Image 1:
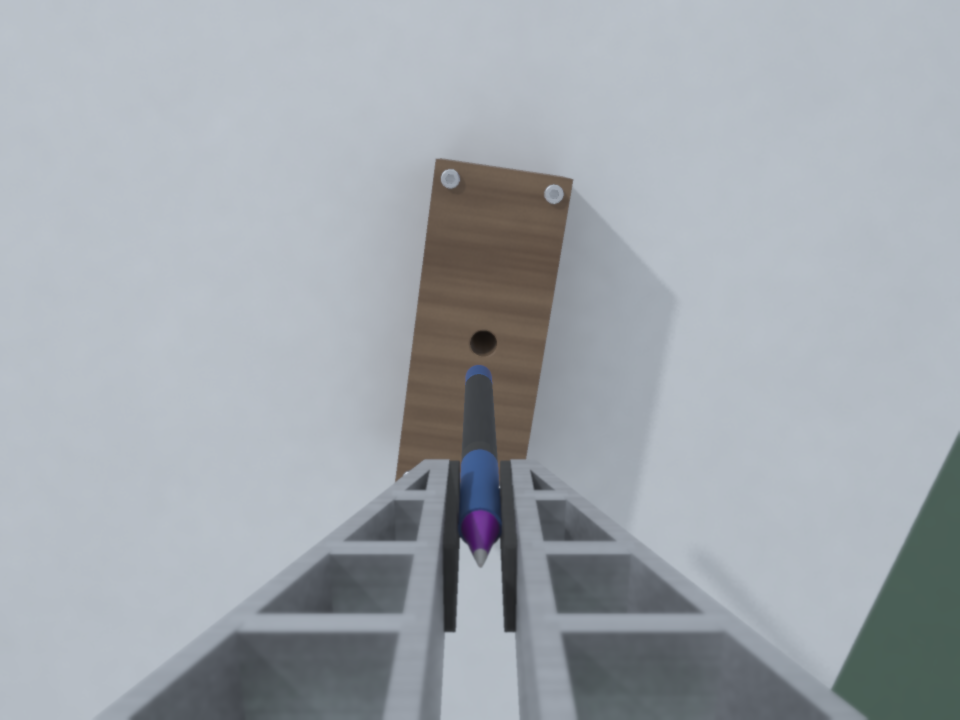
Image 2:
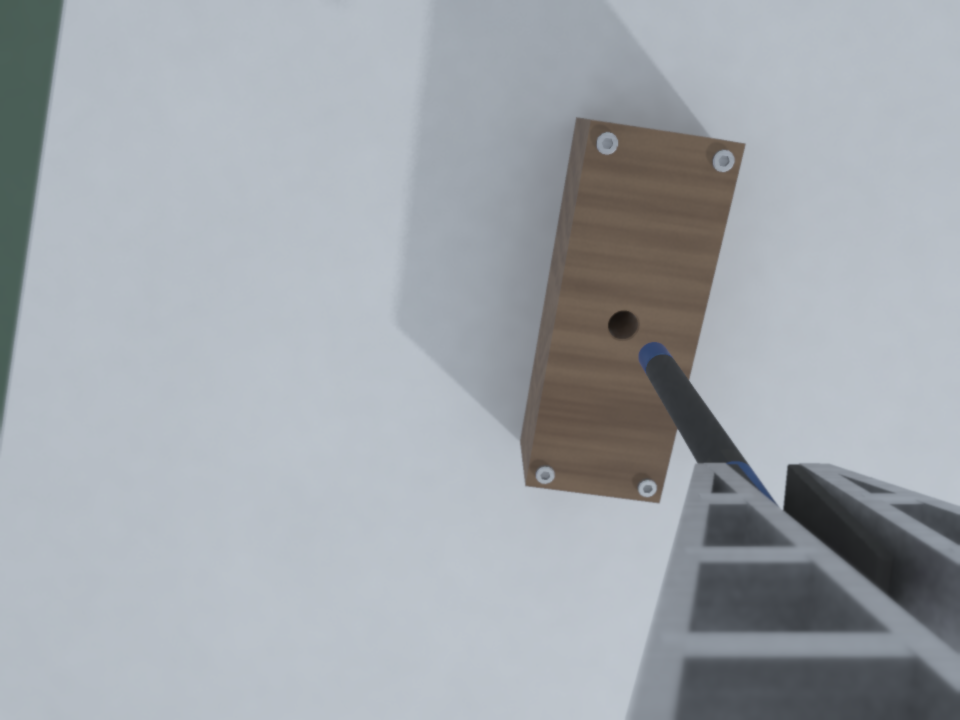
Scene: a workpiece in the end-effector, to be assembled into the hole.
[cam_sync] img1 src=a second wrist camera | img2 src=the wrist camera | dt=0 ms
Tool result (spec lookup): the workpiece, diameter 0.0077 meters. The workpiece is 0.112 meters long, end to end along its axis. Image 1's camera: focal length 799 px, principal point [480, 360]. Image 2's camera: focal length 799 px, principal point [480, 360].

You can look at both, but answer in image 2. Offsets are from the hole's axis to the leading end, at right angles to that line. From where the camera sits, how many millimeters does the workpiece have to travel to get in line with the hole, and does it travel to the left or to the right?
1.5 mm, to the left
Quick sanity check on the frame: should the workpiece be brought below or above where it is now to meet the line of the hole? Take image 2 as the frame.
Below
